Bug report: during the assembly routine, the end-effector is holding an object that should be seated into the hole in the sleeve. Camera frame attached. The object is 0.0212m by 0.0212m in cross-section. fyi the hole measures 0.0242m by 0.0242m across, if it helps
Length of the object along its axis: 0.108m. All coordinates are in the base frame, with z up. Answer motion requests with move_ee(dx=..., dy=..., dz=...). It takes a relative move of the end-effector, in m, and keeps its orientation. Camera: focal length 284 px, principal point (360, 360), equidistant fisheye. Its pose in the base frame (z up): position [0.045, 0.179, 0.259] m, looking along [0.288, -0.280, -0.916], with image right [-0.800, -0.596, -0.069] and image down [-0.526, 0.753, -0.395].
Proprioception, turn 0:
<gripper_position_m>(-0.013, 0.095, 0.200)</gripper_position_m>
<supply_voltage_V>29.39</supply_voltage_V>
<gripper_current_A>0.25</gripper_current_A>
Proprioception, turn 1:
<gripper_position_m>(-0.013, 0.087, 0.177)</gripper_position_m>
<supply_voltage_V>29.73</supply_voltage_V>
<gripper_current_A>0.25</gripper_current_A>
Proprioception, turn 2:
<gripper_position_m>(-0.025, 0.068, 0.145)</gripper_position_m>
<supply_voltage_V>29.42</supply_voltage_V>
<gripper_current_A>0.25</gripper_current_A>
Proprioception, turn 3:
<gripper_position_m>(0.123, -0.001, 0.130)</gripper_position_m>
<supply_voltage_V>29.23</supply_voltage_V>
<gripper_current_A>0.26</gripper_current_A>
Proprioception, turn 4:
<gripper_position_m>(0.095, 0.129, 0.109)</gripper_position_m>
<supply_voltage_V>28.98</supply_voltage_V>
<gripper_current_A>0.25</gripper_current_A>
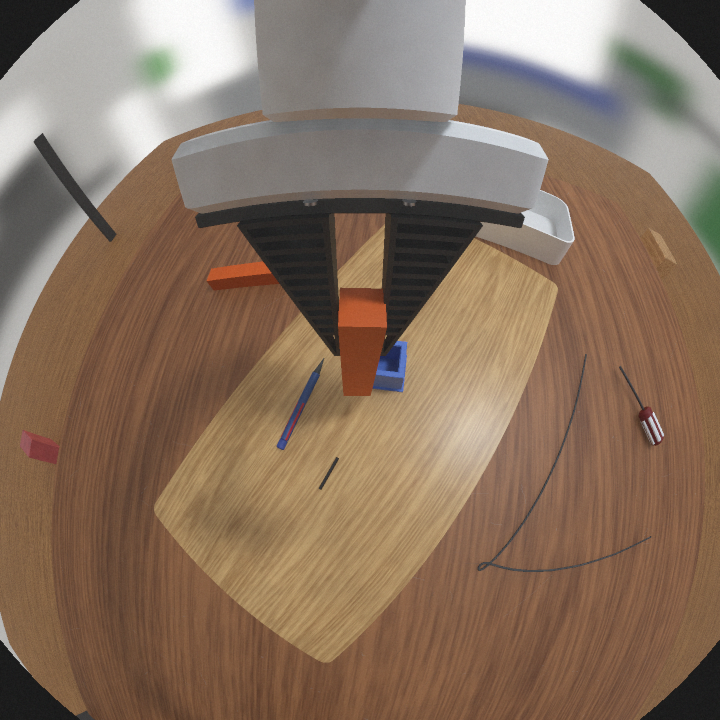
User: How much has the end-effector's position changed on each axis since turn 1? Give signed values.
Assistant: (0.108, 0.042, -0.068)
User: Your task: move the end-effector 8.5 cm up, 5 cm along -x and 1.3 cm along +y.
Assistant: move_ee(dx=-0.050, dy=0.013, dz=0.085)
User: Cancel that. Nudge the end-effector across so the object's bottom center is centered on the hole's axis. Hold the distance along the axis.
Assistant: move_ee(dx=-0.003, dy=-0.036, dz=0.000)
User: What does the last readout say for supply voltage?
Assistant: 28.98 V
